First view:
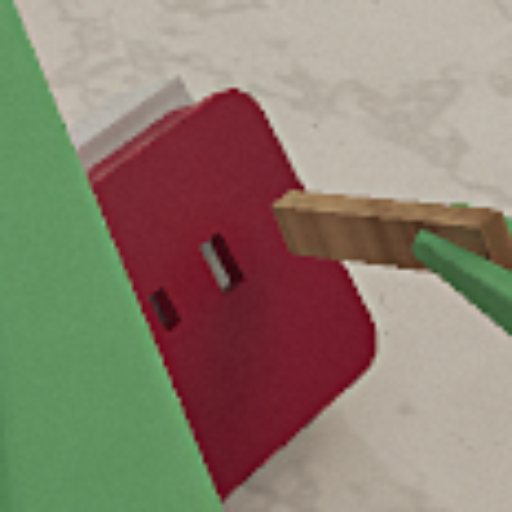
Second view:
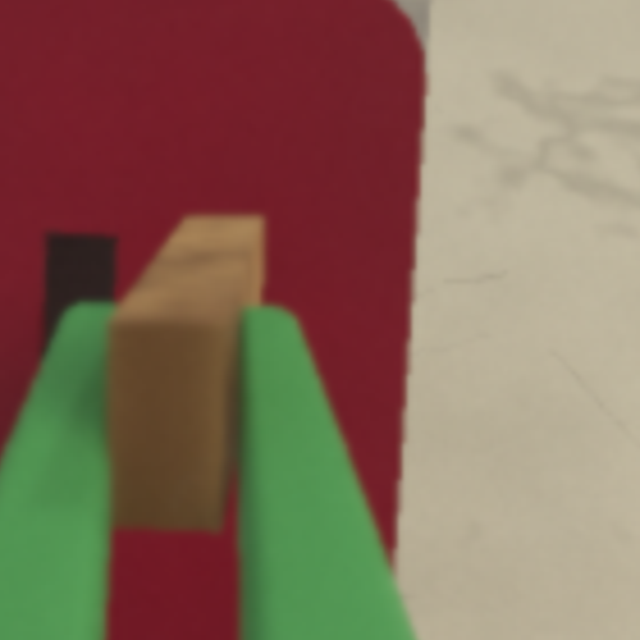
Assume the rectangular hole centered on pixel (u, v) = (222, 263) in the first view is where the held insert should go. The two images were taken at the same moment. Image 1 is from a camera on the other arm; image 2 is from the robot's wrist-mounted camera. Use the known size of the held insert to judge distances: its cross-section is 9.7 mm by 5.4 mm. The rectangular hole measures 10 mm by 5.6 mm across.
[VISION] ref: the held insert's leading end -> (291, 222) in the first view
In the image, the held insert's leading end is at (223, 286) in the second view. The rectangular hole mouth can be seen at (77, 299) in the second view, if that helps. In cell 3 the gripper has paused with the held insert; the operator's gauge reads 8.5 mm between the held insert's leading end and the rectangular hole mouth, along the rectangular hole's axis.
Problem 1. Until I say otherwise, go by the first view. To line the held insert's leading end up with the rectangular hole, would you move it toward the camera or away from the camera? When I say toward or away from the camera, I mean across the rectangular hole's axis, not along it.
Toward

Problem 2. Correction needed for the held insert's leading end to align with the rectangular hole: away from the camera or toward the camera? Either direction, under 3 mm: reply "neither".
Toward

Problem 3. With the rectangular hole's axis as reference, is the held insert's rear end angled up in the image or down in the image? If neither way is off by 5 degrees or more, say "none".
Down

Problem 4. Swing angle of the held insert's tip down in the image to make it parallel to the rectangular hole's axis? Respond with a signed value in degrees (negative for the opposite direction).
12

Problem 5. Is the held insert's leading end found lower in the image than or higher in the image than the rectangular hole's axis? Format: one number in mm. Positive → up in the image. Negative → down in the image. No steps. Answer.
5.3

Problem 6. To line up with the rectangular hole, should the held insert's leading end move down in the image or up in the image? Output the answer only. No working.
Down

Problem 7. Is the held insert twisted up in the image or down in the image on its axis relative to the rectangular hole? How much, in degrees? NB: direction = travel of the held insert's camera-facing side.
Down, 2 degrees
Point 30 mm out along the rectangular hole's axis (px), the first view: (349, 245)
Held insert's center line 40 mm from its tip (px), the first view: (480, 243)
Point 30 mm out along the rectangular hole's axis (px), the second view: (50, 286)
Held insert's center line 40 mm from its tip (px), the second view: (172, 410)
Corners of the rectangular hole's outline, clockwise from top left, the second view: (44, 231), (118, 234), (111, 367), (37, 363)
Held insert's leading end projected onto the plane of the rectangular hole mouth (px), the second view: (219, 290)
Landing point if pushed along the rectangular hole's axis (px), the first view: (257, 227)
